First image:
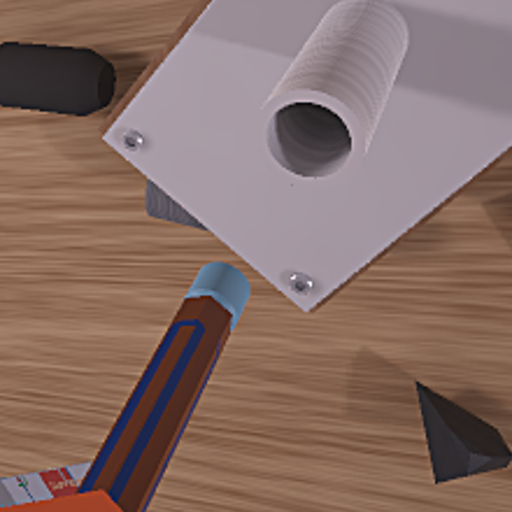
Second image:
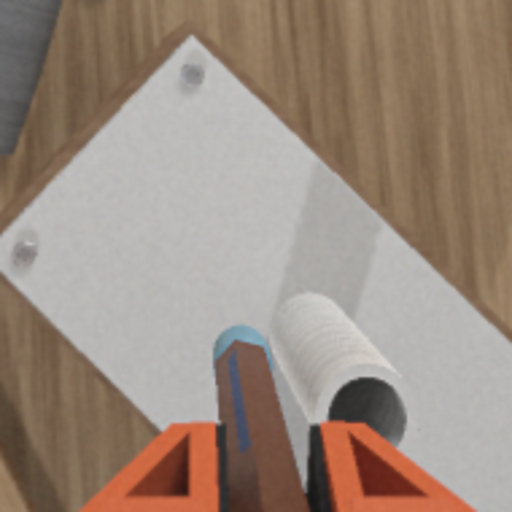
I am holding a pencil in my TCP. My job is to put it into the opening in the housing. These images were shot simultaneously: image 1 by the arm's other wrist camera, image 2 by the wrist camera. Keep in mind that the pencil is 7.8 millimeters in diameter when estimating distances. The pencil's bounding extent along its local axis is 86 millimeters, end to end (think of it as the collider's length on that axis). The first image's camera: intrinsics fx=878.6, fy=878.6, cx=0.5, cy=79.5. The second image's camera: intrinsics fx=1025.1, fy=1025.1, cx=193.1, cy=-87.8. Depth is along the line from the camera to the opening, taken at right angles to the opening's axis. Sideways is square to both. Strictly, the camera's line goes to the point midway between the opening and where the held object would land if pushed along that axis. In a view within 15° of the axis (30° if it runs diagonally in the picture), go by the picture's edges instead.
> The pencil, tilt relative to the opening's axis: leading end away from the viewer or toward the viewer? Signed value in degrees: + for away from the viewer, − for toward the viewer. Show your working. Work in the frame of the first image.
Leading end at (226, 280)
30 mm back along its center line: (150, 426)
If it were straight, that would be at (153, 413)
The difference has a component of 12.7 px away from the viewer
At about 5.88 px/mm, that's 12.7 / 5.88 = 2.2 mm
Its rear end leans asin(2.2 / 30) = 4° that way, so its leading end points toward the viewer
Answer: -4
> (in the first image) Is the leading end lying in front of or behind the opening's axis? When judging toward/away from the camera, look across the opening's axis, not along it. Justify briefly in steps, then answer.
The first image: leading end at (226, 280), opening at (307, 140)
The second image: leading end at (240, 352), opening at (367, 418)
Let g be the gap along the axis, d the offset away from the first image's camera, and s the offset to the right in the first image
s ≈ -0.7 mm
In the first image it looks 23.6 mm out along the axis: 0.46 g + 0.89 d + 0.01 s = 23.6
In the second image it looks -16.1 mm out along the axis: 0.37 g - 0.84 d + 0.4 s = -16.1
Solving: g = 8.0 mm, d = 22.4 mm
Answer: Behind
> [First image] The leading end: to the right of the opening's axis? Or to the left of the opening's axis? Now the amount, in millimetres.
0.7 mm left
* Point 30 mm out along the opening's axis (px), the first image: (250, 247)
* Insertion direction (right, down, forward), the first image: [0.49, -0.35, 0.80]
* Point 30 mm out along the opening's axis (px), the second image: (428, 507)
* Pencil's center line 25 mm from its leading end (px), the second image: (250, 408)
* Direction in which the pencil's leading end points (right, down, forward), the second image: [0.00, 0.17, 0.99]
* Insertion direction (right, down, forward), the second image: [-0.07, 0.15, 0.99]
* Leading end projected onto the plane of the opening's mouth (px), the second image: (234, 337)
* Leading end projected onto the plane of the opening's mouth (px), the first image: (241, 252)
